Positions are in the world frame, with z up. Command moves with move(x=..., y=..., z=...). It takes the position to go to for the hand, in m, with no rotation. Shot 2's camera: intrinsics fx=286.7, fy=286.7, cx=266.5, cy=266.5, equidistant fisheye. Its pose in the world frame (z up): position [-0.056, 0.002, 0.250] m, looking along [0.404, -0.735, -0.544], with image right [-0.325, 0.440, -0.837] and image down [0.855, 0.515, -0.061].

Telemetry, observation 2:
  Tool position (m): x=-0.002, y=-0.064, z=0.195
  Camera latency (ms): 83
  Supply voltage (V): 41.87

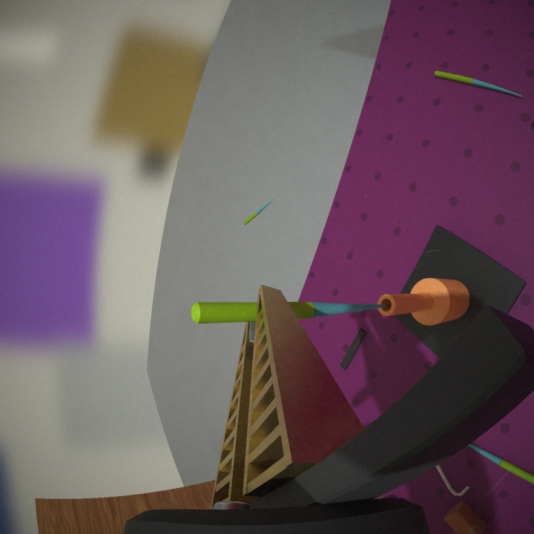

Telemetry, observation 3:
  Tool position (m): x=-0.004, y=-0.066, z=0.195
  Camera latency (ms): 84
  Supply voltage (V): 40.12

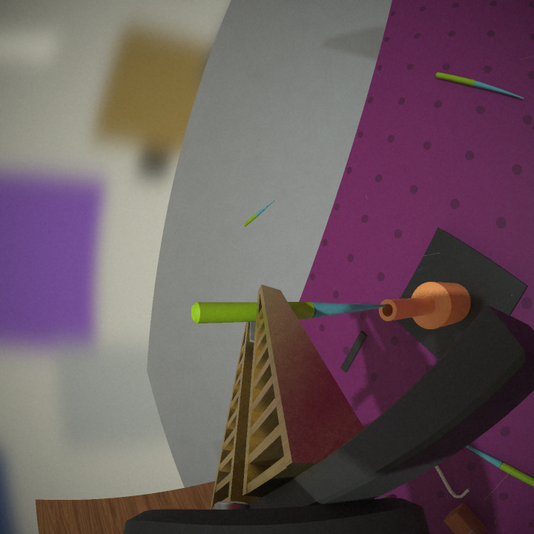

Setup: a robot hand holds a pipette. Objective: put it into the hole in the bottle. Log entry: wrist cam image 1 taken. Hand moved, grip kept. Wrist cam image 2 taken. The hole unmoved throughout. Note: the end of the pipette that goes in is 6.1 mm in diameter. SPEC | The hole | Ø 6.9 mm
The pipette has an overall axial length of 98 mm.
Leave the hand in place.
move(x=-0.004, y=-0.066, z=0.195)
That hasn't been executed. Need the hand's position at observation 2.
x=-0.002, y=-0.064, z=0.195
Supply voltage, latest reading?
40.12 V
